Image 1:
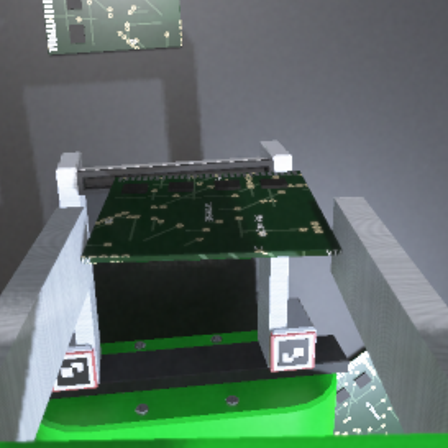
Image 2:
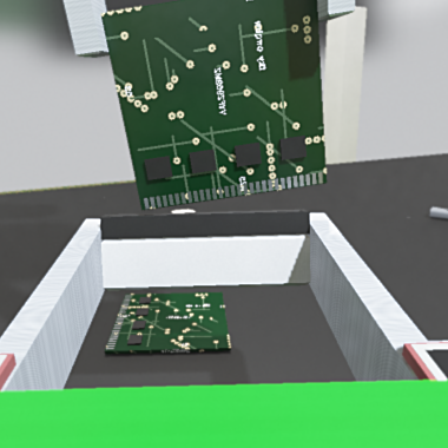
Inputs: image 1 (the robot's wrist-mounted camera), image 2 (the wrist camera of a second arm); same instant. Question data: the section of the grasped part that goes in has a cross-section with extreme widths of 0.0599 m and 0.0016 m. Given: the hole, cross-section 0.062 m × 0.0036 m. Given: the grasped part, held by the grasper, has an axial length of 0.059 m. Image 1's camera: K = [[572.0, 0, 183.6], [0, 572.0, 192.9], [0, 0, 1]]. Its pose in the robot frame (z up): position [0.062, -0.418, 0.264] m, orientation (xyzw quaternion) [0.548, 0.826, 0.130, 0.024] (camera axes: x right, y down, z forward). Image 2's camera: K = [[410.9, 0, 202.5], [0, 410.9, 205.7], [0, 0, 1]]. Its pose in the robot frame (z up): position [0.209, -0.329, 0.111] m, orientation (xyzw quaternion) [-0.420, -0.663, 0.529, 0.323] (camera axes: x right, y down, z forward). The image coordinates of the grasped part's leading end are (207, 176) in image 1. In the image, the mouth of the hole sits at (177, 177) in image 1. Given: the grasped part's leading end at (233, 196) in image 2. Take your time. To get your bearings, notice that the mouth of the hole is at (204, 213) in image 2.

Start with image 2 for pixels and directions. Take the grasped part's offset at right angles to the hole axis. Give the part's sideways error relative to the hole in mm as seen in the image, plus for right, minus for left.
+9.4 mm
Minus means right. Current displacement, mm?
-9.4 mm
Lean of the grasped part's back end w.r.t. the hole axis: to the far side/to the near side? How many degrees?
near side, 14°
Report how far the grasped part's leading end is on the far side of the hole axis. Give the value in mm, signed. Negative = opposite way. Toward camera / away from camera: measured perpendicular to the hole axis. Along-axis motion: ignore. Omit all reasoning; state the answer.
0.6
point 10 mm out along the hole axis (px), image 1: (179, 180)
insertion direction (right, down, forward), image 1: [-0.08, -0.11, 0.99]
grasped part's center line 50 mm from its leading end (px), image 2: (211, 30)
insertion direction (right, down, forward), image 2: [0.03, 0.99, 0.10]
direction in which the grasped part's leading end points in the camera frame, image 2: [0.15, 0.94, 0.32]
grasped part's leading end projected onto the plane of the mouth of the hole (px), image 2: (233, 212)
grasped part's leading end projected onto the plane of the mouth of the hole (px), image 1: (205, 175)
